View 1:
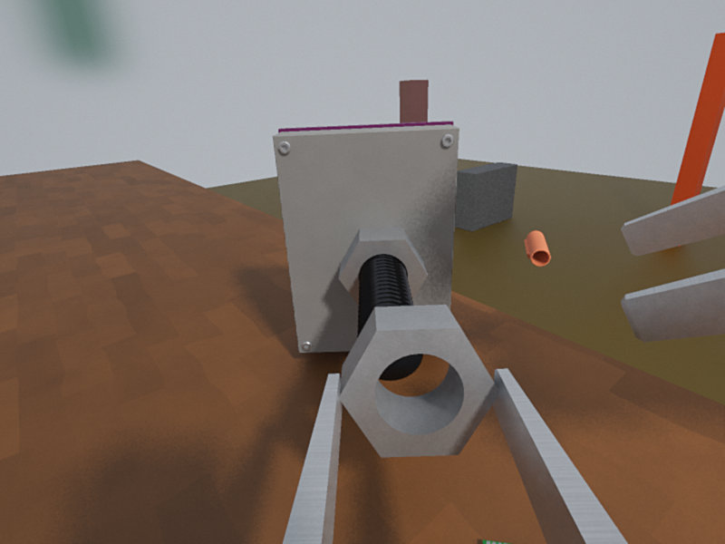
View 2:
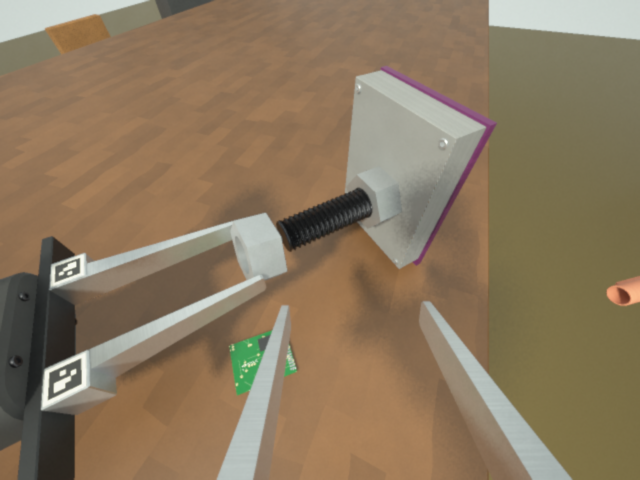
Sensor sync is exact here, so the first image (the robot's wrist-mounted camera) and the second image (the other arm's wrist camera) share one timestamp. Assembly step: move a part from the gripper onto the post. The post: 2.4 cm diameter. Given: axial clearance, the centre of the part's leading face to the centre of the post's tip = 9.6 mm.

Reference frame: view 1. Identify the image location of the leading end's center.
(411, 362)
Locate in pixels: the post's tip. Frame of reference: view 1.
(390, 355)
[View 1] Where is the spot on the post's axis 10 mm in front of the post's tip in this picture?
(392, 373)
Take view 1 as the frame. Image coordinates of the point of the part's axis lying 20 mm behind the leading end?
(419, 394)
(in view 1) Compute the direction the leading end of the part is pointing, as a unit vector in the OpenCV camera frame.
[0.01, -0.23, 0.97]
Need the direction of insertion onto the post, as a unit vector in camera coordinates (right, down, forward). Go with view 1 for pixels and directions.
[0.01, -0.40, 0.92]
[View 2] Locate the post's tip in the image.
(282, 237)
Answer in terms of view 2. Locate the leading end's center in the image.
(272, 245)
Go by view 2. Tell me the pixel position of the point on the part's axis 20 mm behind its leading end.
(242, 255)
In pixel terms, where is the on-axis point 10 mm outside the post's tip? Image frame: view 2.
(269, 242)
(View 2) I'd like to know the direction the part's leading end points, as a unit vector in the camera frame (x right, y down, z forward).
[0.85, -0.28, 0.45]
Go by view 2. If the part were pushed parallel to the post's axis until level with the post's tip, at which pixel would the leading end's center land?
(286, 239)
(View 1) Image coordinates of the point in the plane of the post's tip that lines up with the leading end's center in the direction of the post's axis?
(408, 345)
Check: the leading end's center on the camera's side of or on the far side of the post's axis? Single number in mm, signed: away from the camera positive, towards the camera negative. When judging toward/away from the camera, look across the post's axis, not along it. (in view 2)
-6.8
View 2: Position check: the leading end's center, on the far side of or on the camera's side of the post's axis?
camera's side
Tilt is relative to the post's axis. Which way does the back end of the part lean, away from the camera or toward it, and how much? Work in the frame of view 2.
Toward the camera, 8 degrees.
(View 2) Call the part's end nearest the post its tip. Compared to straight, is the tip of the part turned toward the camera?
No
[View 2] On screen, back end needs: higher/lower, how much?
Lower, 6°
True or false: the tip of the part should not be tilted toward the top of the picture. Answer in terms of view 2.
False
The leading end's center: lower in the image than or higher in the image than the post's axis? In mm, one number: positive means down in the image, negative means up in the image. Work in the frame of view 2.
+2.5
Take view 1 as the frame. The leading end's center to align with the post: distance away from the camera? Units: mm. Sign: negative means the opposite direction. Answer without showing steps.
+3.2
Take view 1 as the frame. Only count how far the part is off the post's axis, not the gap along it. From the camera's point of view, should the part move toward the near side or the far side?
Toward the far side.
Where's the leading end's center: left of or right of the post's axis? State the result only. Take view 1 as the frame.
right
